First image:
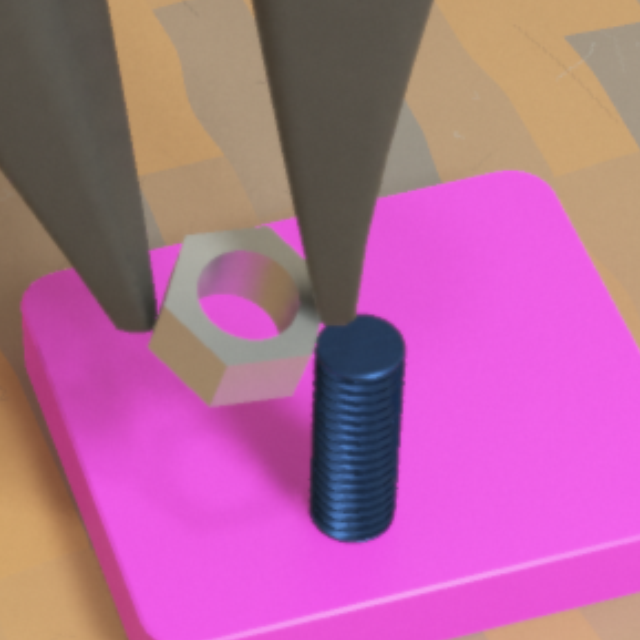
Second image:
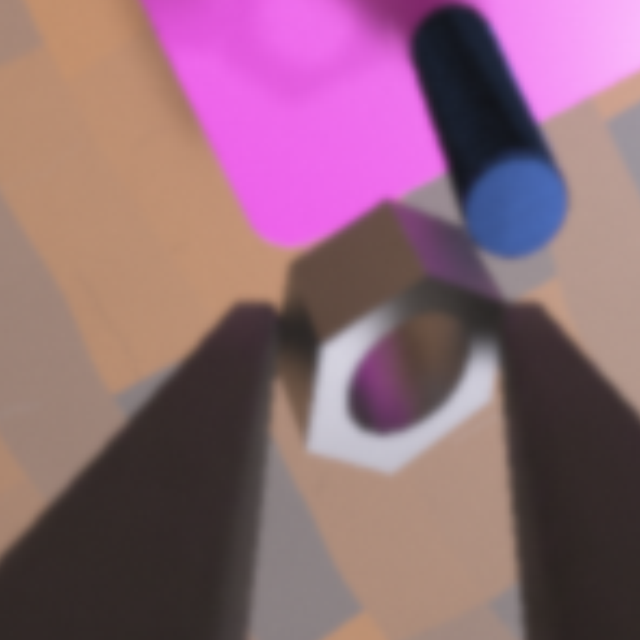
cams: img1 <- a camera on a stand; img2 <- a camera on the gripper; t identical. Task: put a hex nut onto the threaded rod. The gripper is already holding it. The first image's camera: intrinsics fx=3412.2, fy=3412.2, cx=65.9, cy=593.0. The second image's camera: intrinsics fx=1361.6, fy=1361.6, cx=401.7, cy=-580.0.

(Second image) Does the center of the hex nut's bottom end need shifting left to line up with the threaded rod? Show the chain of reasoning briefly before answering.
Leading end at [368, 289], threaded rod at [517, 208]
Gap along the axis ≈ 3.1 mm
Pushed straight on, it lands at [363, 264]
Its miss has a component of 163.8 px left
Scale that way ≈ 11.65 px/mm
Offset = 163.8 / 11.65 = 14.1 mm
=> No
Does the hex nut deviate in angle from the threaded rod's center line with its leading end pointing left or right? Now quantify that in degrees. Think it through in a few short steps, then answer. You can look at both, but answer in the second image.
Leading end at [368, 289]
10 mm back along its center line: [417, 391]
If it were straight, that would be at [387, 380]
The difference has a component of 25.2 px right
At about 13.26 px/mm, that's 25.2 / 13.26 = 1.9 mm
Its tail end leans asin(1.9 / 10) = 11° that way, so its leading end points left
=> Left, 11°
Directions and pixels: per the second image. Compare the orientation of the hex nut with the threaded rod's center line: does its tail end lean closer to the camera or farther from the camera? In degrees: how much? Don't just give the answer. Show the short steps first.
Leading end at [368, 289]
10 mm back along its center line: [417, 391]
If it were straight, that would be at [387, 380]
The difference has a component of 25.7 px farther from the camera
At about 11.84 px/mm, that's 25.7 / 11.84 = 2.2 mm
Its tail end leans asin(2.2 / 10) = 13° that way, so its leading end points closer to the camera
=> Farther, 13°
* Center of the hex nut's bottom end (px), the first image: [229, 338]
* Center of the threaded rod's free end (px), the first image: [360, 344]
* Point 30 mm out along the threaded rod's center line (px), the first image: [370, 137]
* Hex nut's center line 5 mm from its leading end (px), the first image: [240, 312]
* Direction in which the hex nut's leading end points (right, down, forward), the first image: [-0.19, 0.46, 0.87]
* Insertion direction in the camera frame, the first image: [0.03, 0.63, 0.78]
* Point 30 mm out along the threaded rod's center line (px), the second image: [631, 499]
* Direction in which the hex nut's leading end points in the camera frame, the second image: [-0.40, -0.22, 0.89]
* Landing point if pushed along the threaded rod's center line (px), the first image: [229, 358]
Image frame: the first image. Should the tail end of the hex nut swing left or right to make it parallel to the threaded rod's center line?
Left
